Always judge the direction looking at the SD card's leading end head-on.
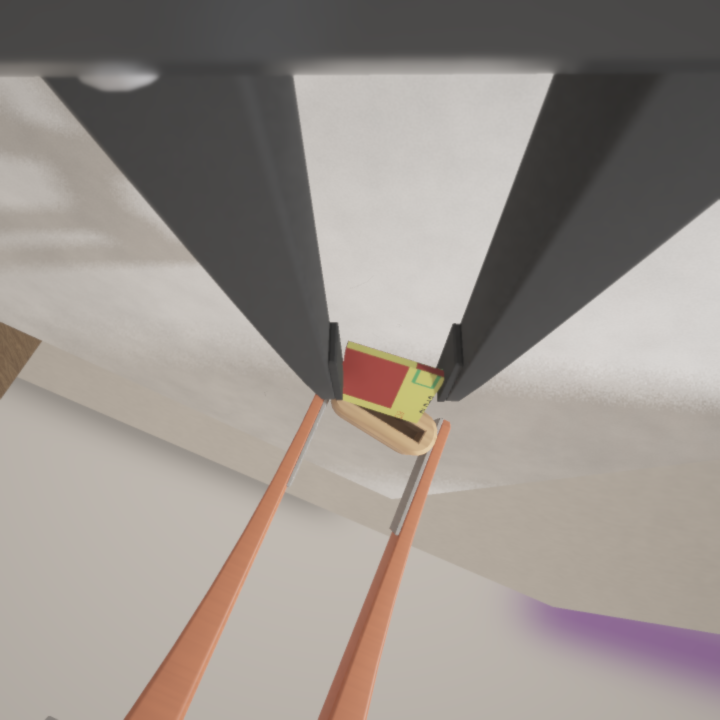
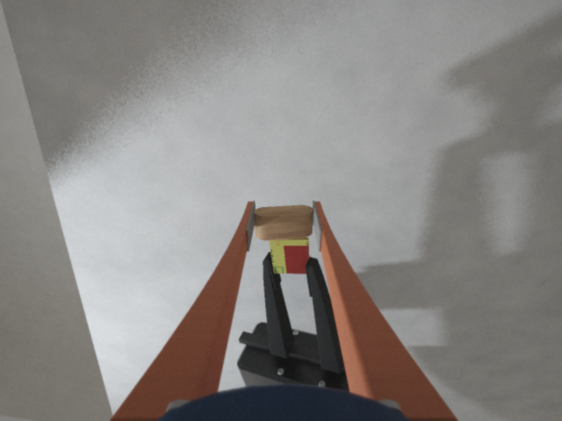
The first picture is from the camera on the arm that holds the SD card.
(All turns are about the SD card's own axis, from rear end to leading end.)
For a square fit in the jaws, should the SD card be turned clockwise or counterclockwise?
clockwise
